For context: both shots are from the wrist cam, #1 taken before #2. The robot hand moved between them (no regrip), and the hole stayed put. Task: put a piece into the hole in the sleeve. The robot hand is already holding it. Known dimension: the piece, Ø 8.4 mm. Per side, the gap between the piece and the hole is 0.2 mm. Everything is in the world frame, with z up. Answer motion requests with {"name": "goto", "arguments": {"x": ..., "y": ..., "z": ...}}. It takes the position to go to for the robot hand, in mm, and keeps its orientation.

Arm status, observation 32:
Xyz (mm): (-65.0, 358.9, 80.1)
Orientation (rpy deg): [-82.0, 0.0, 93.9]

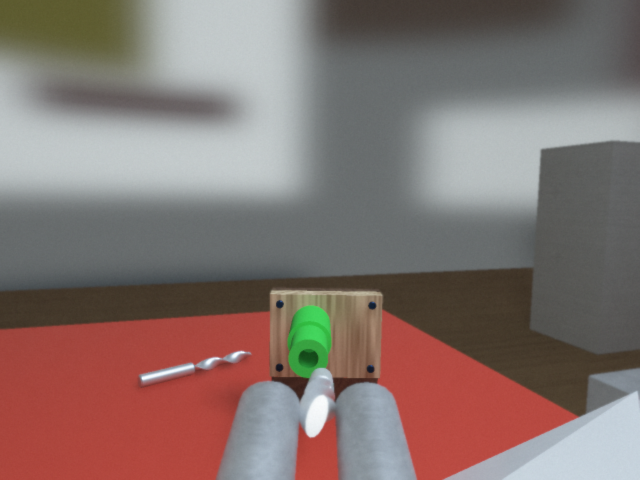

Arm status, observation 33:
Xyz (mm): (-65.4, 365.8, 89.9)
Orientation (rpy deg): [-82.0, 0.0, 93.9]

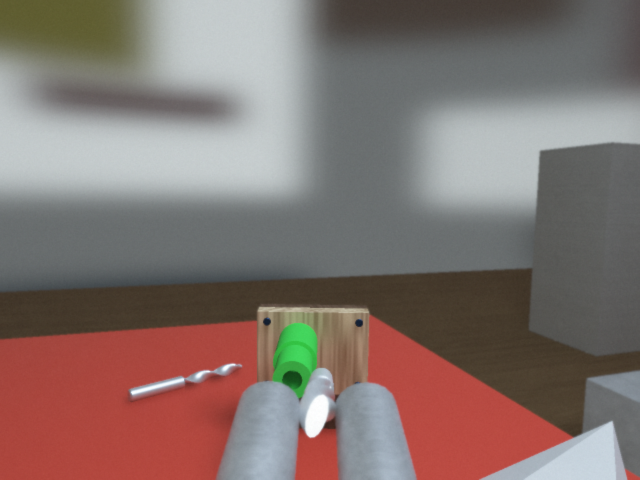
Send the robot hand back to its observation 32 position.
{"name": "goto", "arguments": {"x": -65.0, "y": 358.9, "z": 80.1}}
